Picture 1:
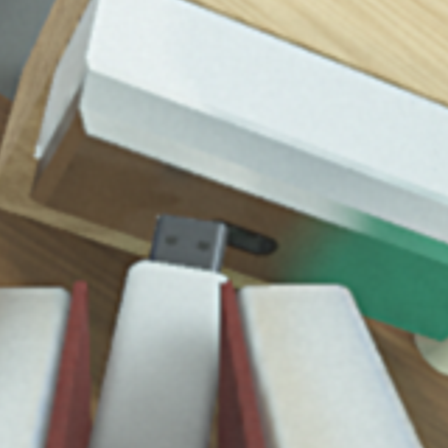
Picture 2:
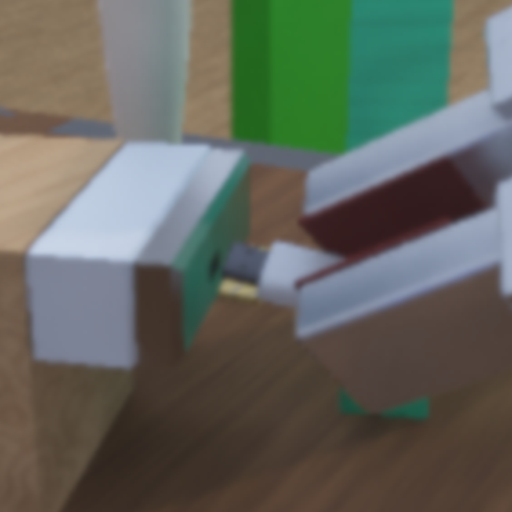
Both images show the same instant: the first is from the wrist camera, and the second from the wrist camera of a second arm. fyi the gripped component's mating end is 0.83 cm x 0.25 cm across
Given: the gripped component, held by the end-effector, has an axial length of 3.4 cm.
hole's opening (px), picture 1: (239, 238)
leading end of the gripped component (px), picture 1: (192, 223)
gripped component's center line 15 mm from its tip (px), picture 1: (168, 345)
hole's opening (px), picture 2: (214, 265)
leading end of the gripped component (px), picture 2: (227, 259)
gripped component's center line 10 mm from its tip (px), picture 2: (283, 274)
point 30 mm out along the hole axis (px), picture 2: (382, 277)
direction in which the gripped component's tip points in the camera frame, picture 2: [-0.94, -0.25, 0.24]
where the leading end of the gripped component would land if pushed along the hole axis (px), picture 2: (203, 258)
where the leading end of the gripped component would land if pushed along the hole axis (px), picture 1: (194, 194)
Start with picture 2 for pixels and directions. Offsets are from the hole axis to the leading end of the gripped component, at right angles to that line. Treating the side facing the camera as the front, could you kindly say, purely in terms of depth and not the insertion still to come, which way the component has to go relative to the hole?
Toward the back
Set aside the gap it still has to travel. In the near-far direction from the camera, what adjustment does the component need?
Move it farther from the camera.
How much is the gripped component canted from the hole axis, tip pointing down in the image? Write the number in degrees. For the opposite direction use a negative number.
-10
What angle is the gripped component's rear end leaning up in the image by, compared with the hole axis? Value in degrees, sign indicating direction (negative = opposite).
-10
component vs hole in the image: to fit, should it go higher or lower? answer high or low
low
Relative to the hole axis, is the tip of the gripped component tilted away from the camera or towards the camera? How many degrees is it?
2 deg towards
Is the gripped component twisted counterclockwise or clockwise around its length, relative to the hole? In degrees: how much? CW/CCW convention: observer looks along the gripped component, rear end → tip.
25 deg counterclockwise
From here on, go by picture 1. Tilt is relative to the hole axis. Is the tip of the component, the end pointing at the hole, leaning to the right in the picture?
Yes
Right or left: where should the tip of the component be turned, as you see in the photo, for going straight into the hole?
left
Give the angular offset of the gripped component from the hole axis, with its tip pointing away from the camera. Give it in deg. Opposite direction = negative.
-9
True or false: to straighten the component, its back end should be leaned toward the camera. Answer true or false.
true
